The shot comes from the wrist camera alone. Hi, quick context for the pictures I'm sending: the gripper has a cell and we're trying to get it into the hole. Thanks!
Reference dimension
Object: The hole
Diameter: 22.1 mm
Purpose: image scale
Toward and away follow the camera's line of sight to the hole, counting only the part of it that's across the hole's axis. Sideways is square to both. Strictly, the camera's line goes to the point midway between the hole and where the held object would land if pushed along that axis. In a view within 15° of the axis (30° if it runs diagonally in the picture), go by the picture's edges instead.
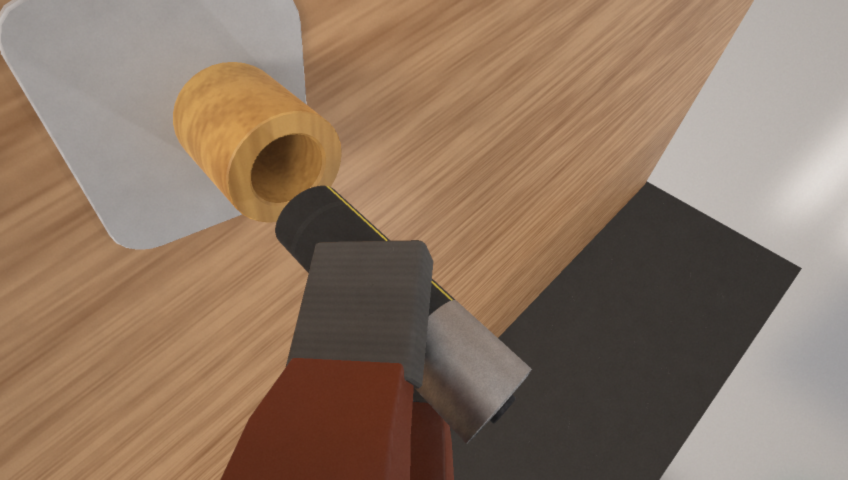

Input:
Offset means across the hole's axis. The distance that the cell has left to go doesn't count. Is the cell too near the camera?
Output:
No
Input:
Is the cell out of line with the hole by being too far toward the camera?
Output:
No
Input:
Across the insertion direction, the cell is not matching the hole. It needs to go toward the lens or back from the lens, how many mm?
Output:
Toward the lens, 4.9 mm.
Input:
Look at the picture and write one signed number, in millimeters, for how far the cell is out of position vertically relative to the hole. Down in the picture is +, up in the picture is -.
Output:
+5.5 mm
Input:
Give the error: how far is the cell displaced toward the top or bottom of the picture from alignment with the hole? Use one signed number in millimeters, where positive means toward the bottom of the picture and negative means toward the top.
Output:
+5.5 mm
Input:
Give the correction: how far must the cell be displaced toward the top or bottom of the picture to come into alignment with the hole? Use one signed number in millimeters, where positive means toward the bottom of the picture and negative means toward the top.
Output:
-5.5 mm
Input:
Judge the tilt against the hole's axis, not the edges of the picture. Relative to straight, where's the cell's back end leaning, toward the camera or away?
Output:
It's leaning away from the camera.
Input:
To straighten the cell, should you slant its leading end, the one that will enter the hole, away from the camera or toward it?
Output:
away
